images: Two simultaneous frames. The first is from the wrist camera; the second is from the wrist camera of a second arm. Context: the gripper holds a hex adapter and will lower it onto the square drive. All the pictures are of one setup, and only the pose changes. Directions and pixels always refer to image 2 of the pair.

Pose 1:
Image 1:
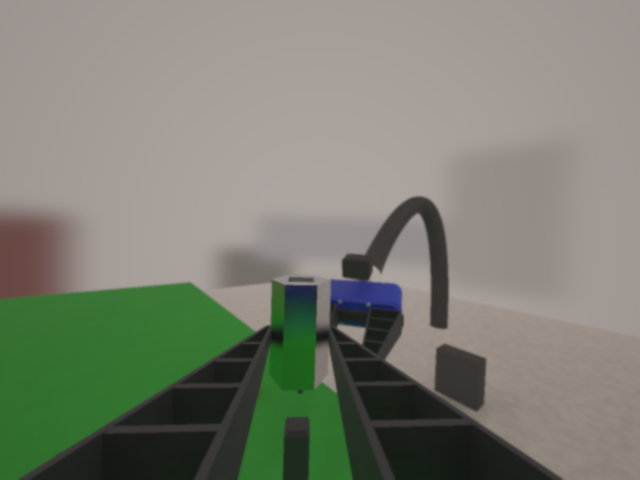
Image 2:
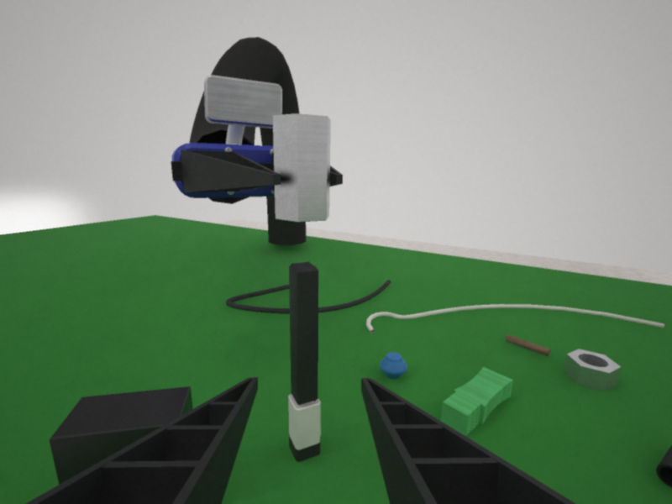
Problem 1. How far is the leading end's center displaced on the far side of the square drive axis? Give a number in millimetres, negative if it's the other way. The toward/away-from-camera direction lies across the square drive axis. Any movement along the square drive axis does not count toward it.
0
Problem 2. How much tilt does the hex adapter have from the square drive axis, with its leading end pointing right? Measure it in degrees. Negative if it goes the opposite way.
0
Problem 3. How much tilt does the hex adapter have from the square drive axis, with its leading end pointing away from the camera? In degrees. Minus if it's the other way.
0
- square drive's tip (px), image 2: (303, 264)
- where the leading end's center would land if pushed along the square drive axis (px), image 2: (303, 264)
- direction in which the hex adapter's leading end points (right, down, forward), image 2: [-0.02, 0.97, 0.26]
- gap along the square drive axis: 25 mm

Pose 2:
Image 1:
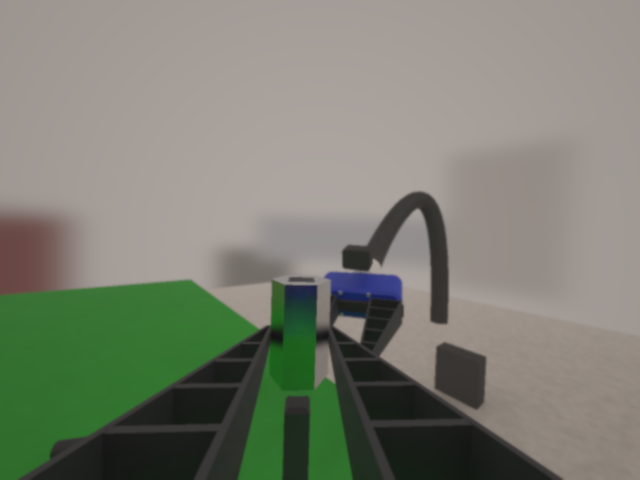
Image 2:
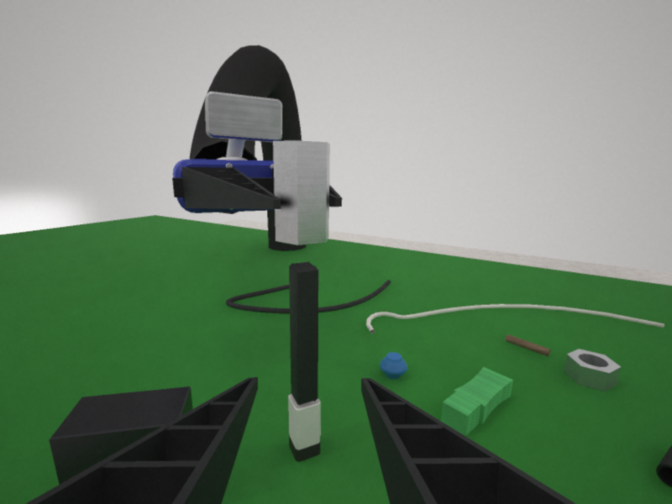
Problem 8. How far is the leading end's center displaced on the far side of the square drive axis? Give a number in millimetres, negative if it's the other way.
0
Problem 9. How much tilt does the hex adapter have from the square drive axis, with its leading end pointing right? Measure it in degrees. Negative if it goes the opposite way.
0
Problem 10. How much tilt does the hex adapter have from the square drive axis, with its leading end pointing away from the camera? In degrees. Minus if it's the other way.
0
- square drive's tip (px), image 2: (303, 264)
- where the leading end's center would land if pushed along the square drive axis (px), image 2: (303, 264)
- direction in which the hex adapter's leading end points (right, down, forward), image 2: [-0.02, 0.97, 0.26]
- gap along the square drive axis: 14 mm
